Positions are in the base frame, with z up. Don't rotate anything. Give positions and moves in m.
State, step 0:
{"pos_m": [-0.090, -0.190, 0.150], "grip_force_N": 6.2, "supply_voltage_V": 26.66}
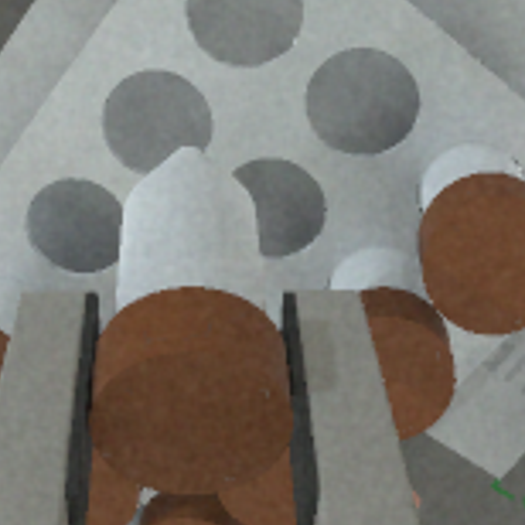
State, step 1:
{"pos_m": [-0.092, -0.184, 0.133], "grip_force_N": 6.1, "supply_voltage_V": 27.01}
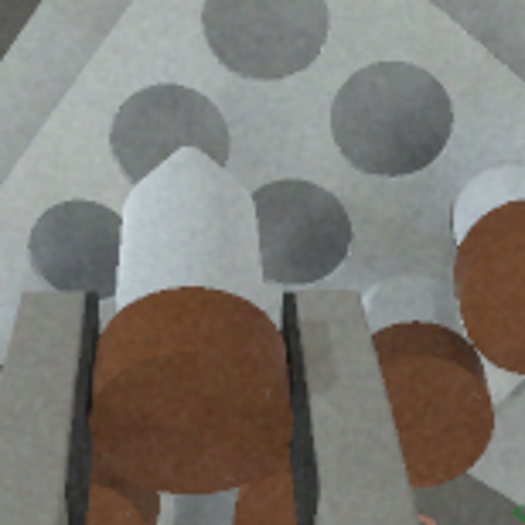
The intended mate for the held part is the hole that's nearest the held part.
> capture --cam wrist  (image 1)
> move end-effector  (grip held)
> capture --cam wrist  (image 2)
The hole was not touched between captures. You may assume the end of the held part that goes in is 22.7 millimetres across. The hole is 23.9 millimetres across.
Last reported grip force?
6.1 N
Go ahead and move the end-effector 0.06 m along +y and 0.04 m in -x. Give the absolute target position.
[-0.132, -0.124, 0.133]
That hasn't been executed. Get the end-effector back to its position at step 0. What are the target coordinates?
[-0.090, -0.190, 0.150]
